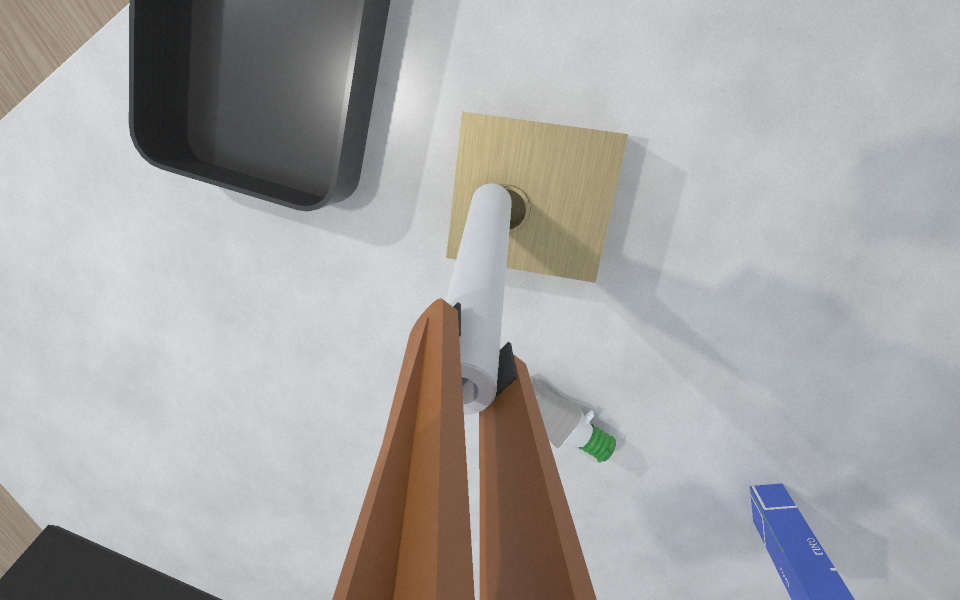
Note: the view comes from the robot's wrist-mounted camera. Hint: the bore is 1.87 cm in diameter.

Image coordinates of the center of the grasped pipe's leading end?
[491, 202]

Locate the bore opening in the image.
[505, 209]

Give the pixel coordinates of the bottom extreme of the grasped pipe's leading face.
[491, 221]

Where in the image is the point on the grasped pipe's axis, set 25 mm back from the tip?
[487, 226]

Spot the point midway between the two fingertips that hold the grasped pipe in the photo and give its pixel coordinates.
[468, 339]

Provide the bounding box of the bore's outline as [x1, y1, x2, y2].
[485, 189, 525, 229]

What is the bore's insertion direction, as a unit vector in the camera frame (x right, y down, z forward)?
[0.15, -0.32, 0.93]

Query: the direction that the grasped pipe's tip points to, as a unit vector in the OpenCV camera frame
[0.09, -0.55, 0.83]

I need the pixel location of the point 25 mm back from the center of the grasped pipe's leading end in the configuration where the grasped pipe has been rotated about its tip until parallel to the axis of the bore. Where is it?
[483, 211]

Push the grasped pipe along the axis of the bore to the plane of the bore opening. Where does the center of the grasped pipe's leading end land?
[492, 201]

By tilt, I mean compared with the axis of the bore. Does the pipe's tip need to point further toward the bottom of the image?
Yes

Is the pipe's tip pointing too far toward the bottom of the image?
No

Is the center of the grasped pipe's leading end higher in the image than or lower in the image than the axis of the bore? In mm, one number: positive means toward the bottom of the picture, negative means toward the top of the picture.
-3.7

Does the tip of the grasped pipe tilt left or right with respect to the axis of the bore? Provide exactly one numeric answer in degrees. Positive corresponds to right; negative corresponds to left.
-3.5
